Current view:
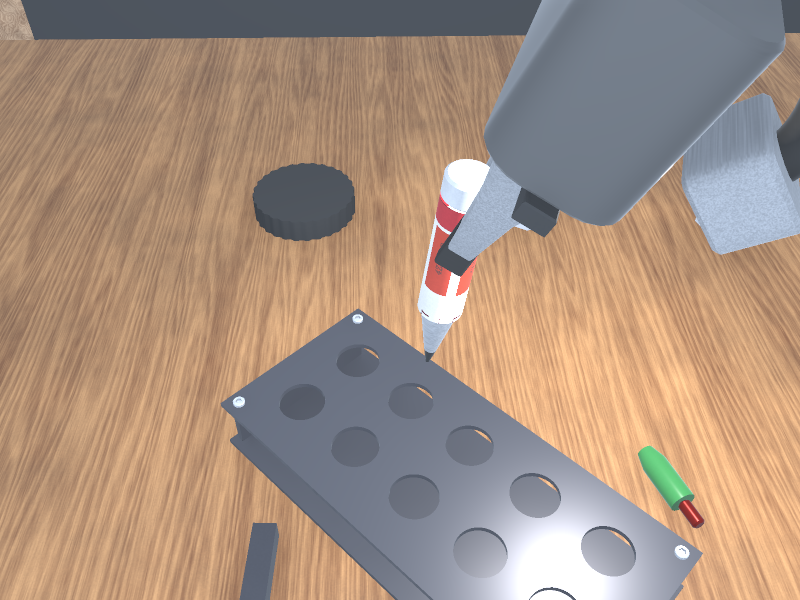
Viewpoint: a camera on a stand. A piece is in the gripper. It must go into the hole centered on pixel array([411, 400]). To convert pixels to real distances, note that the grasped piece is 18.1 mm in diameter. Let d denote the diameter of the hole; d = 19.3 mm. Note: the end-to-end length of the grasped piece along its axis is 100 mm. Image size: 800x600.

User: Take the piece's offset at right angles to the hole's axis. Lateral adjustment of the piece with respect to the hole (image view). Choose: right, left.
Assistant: Left

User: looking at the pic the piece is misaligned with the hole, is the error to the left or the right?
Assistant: to the right

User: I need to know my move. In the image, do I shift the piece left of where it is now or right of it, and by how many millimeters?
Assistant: Left of it, 6.4 mm

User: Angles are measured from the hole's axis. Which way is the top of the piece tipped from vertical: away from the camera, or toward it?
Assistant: toward

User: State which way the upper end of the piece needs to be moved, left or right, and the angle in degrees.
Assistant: Left, 7 degrees

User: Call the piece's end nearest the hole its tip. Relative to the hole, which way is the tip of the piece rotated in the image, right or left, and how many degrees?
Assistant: Left, 7 degrees

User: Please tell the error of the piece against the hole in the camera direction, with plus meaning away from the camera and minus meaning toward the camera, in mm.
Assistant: +16.9 mm

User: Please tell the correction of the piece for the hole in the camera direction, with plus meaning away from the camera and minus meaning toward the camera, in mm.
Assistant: -16.9 mm
